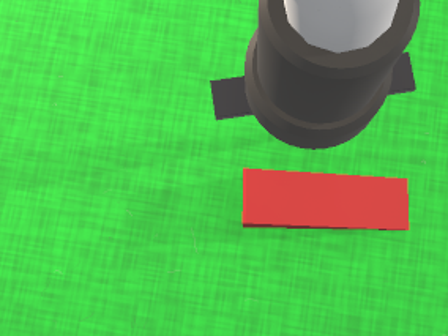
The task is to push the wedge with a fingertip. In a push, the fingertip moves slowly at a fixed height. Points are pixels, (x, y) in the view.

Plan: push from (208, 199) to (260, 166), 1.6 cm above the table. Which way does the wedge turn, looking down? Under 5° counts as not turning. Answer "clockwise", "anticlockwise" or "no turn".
clockwise
